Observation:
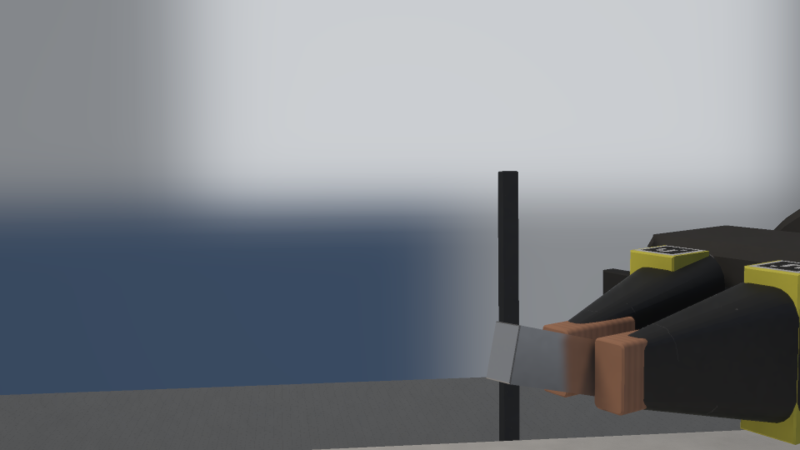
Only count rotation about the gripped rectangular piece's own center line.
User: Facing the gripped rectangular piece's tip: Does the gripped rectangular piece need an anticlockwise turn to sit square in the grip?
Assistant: No
